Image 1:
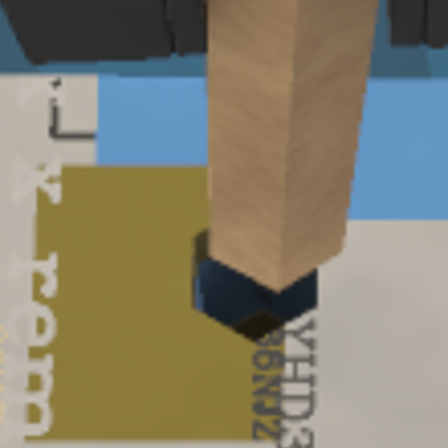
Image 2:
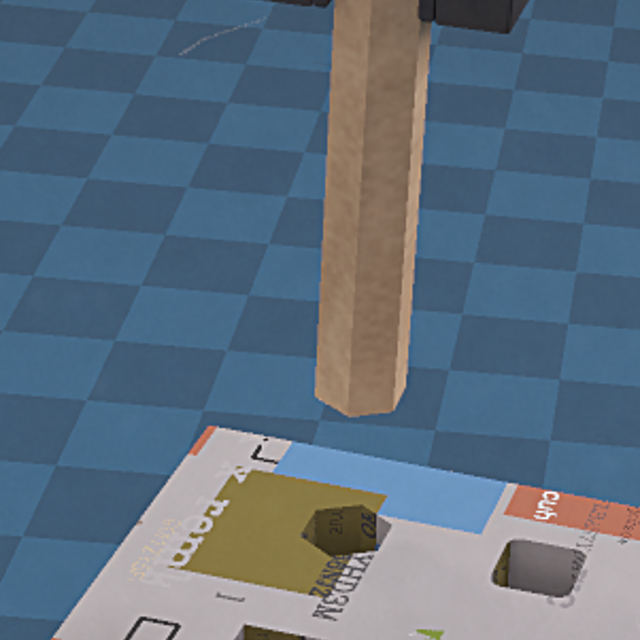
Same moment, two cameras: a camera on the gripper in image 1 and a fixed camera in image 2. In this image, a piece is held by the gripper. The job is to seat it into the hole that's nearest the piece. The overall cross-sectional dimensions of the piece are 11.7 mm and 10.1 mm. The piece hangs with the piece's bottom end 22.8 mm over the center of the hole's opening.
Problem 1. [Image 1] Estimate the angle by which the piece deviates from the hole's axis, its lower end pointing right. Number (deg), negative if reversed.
-2
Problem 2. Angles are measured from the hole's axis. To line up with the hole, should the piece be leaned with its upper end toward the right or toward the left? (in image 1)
Its upper end should be leaned toward the left.
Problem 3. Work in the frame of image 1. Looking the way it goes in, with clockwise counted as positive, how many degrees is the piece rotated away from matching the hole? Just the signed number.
-3
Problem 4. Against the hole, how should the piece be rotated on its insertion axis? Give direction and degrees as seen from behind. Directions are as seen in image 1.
Clockwise 3°
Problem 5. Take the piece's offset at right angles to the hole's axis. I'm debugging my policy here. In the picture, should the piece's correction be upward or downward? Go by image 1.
Upward
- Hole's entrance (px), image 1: [254, 271]
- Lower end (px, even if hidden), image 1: [275, 219]
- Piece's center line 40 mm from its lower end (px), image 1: [285, 45]
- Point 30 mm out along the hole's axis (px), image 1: [247, 166]
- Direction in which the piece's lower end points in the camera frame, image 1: [-0.05, 0.37, 0.93]
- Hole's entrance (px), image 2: [346, 530]
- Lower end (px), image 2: [360, 395]
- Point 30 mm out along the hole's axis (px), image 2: [352, 336]
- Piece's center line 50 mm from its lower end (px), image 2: [381, 40]
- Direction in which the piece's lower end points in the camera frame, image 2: [-0.13, 0.88, 0.46]
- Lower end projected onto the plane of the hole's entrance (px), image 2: [355, 542]
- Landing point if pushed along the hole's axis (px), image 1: [277, 295]
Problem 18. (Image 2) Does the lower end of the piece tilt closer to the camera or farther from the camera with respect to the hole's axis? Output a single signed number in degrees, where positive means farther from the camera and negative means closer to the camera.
1
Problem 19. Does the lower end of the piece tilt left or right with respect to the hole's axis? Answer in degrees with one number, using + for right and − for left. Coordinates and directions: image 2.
-1
